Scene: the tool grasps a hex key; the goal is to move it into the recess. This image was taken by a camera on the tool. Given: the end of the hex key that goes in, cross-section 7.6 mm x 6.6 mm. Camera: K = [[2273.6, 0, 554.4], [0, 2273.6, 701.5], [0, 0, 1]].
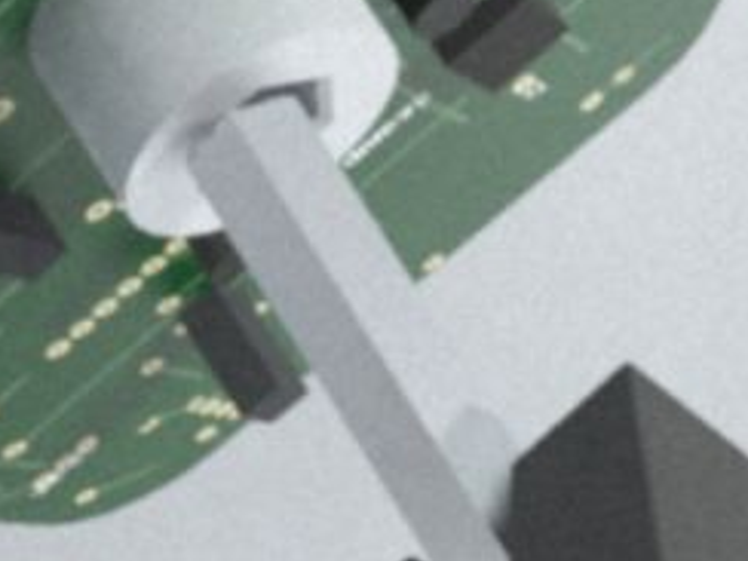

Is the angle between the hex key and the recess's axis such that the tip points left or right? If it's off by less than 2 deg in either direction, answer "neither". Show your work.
Tip at x=243, y=137
20 mm back along its center line: x=443, y=457
If it were straight, that would be at x=449, y=452
The difference has a component of 7.4 px left
At about 20.07 px/mm, that's 7.4 / 20.07 = 0.4 mm
Its rear end leans asin(0.4 / 20) = 1° that way, so its tip points right
Answer: neither

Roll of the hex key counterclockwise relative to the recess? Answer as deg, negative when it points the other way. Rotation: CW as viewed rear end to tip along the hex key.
11

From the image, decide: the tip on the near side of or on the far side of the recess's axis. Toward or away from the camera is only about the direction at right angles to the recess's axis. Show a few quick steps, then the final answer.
Tip at x=243, y=137, recess at x=264, y=135
Gap along the axis ≈ 1.1 mm
Pushed straight in, it lands at x=232, y=120
Its miss has a component of 29.4 px to the near side
Scale that way ≈ 8.67 px/mm
Offset = 29.4 / 8.67 = 3.4 mm
Answer: Near side

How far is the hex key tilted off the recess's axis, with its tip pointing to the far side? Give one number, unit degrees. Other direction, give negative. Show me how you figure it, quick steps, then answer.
If it were straight, the hex key would be seen about 64° from end-on
It's seen about 65° from end-on
Its rear end leans 65 - 64 = 1° to the far side, so its tip points to the near side
Answer: -1

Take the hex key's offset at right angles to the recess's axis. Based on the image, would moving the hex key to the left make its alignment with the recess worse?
Yes
